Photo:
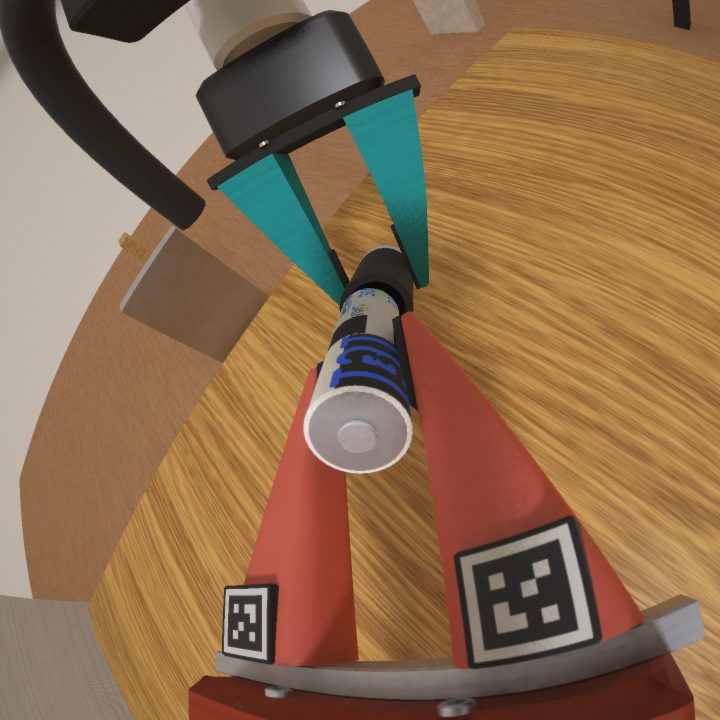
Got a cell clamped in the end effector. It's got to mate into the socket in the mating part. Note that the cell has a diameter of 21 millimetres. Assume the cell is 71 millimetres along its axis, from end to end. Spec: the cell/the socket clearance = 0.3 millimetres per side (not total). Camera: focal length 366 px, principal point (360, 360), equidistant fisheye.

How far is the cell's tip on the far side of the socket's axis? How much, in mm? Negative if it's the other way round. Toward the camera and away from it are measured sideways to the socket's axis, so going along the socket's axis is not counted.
1.7

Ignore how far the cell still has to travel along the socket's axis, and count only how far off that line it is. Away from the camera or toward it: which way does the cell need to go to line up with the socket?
toward

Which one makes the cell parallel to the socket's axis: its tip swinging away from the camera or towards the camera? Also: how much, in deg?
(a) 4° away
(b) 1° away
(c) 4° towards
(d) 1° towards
c

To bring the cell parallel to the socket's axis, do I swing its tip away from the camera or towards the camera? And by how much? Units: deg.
towards, 4°

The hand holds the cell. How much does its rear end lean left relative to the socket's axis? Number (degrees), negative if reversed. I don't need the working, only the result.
-3

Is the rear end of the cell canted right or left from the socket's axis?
right

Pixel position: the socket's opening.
(376, 309)

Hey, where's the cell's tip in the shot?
(370, 316)

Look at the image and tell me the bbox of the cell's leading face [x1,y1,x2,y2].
[341, 288, 399, 342]

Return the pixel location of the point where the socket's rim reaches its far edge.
(369, 335)

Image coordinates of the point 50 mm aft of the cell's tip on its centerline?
(363, 383)

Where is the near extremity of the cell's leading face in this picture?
(377, 289)

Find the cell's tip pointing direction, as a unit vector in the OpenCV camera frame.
[0.06, -0.43, 0.90]

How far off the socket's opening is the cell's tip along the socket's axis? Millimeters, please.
3.3 mm

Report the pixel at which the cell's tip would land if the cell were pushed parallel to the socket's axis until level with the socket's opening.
(371, 312)

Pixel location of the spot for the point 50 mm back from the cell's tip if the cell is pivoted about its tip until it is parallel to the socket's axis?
(347, 392)

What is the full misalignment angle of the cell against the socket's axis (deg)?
5°

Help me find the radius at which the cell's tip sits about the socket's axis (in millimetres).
2.3 mm
